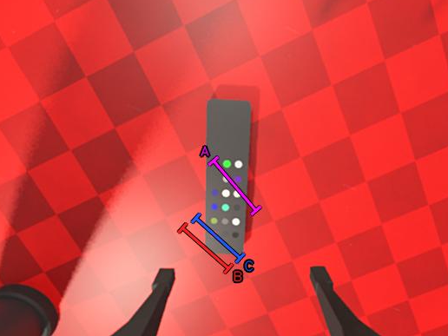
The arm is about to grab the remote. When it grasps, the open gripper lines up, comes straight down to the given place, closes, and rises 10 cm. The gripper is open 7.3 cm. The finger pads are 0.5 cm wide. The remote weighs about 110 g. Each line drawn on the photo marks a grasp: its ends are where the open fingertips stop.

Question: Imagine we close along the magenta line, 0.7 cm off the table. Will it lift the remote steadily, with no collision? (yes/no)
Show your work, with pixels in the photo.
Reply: Open fingertips: [213, 160] and [255, 210]
Way in: a finger hits the remote at [205, 159].
Answer: no
